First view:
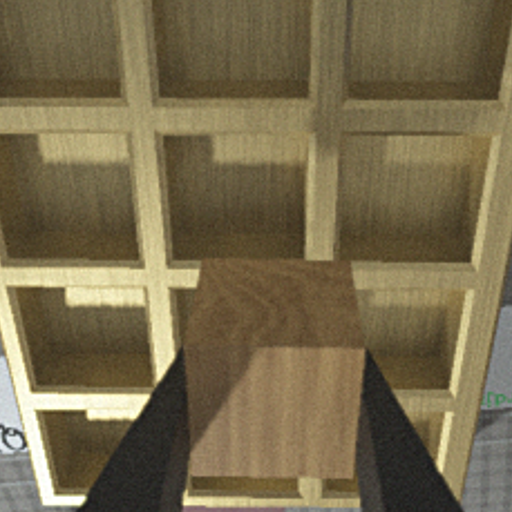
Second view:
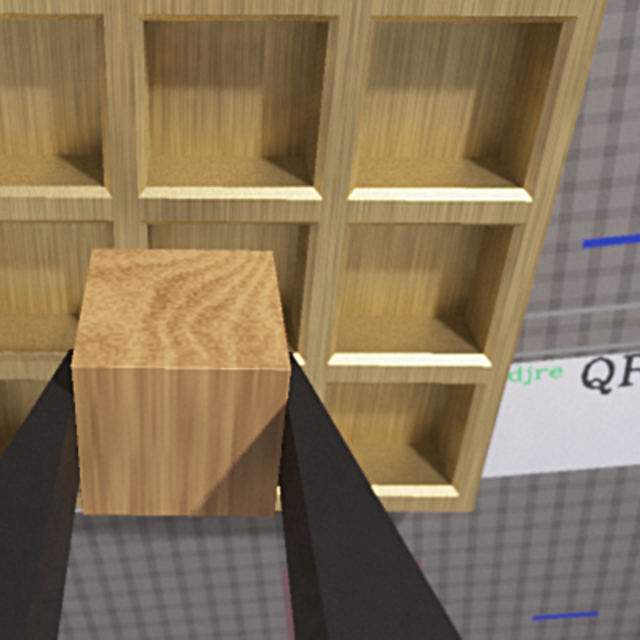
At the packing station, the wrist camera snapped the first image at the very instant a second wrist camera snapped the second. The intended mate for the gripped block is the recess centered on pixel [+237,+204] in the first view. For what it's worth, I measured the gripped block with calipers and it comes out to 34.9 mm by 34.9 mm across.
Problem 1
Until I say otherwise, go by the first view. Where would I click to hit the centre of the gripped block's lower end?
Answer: (275, 320)

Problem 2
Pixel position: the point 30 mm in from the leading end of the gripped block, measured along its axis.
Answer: (273, 399)

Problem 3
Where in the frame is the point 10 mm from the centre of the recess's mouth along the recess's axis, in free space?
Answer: (235, 220)

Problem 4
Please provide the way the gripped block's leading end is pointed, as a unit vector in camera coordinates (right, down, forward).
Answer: [0.01, -0.49, 0.87]

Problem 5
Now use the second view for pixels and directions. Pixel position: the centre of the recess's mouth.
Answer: (226, 295)

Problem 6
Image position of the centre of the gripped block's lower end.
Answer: (181, 321)

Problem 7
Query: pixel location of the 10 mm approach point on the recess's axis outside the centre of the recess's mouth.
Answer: (227, 319)

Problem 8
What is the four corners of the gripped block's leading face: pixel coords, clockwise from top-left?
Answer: (92, 248), (272, 250), (260, 386), (99, 384)

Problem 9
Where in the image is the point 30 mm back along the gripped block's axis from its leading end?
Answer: (180, 424)

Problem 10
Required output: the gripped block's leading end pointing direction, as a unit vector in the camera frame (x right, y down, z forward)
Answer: [0.01, -0.54, 0.84]

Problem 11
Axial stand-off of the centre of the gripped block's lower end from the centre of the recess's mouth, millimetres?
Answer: 33 mm

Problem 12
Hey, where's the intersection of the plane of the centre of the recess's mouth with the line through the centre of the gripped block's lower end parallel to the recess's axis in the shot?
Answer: (182, 239)

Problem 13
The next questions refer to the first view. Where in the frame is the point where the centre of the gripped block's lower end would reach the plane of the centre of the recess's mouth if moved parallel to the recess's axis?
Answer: (276, 254)

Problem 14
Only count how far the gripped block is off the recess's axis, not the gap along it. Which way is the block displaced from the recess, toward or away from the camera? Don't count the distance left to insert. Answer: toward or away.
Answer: away

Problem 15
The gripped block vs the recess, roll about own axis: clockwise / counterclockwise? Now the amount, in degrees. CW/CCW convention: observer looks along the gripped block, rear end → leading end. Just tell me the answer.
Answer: clockwise, 1°

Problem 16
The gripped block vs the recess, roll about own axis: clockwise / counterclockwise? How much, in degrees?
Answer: clockwise, 1°
